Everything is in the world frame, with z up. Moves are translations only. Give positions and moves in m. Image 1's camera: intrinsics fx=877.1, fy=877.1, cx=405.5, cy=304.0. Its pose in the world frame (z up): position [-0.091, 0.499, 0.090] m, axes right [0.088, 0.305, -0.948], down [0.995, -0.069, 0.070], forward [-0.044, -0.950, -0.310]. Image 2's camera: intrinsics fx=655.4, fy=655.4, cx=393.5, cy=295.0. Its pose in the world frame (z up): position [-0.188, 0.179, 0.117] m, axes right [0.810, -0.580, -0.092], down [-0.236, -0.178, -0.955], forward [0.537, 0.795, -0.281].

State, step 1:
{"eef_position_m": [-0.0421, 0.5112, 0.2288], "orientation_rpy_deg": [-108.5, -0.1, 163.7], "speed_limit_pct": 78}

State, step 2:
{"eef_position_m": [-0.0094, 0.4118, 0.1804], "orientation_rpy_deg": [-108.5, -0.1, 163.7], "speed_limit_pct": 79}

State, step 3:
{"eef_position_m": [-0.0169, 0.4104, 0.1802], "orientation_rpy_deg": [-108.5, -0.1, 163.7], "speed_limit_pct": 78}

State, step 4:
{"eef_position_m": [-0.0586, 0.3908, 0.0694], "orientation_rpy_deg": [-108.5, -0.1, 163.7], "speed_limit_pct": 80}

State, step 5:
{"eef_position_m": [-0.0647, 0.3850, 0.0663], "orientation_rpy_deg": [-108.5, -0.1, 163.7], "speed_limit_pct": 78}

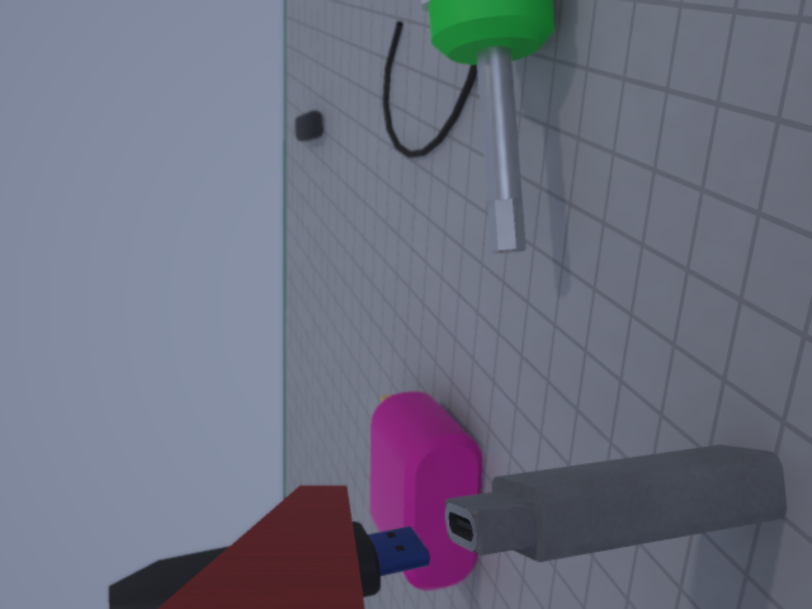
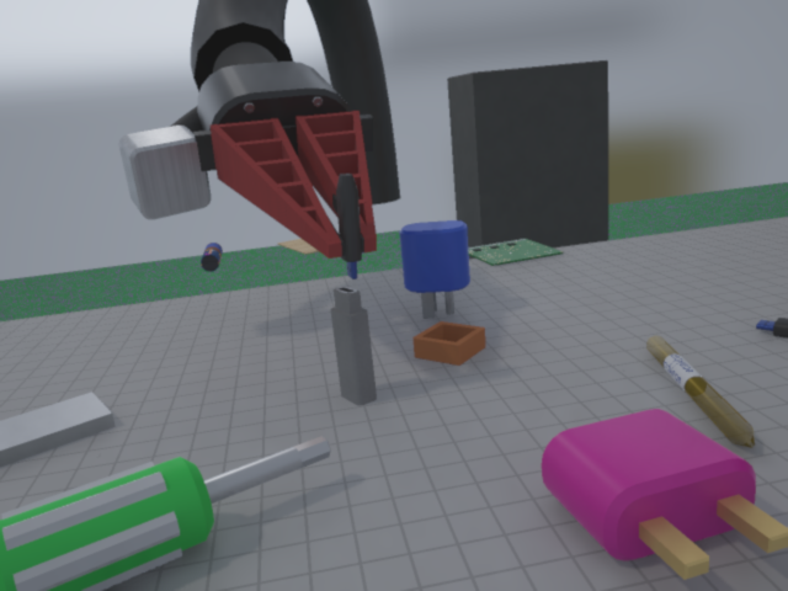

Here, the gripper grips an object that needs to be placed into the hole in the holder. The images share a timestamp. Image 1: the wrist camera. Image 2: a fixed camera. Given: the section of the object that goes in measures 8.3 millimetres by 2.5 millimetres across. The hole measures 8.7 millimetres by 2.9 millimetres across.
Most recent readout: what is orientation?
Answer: [-108.5, -0.1, 163.7]

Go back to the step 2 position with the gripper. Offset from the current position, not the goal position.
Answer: [0.0553, 0.0268, 0.1141]

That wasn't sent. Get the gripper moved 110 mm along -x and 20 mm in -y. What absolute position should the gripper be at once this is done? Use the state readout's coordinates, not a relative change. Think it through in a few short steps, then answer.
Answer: Now at [-0.0647, 0.3850, 0.0663]
Move by [-0.1100, -0.0200, 0.0000]
x: -0.0647 - 0.1100 = -0.1747
y: 0.3850 - 0.0200 = 0.3650
z: 0.0663 + 0.0000 = 0.0663
=> [-0.1747, 0.3650, 0.0663]

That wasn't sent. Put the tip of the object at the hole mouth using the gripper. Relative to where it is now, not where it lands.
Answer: [-0.0021, 0.0022, -0.0051]
